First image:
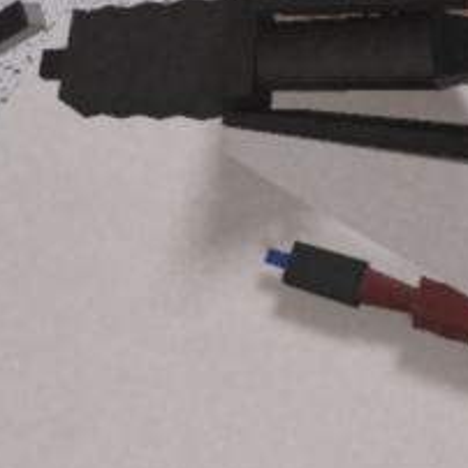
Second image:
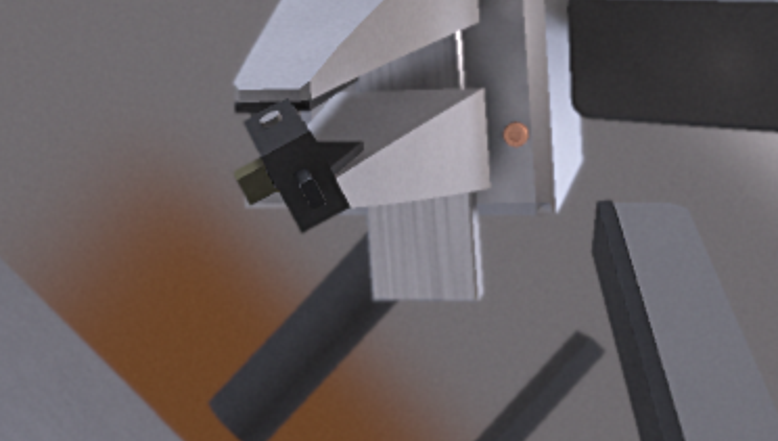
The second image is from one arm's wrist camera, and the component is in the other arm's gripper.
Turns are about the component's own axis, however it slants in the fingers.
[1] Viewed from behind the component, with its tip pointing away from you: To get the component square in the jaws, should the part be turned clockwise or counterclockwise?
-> Counterclockwise
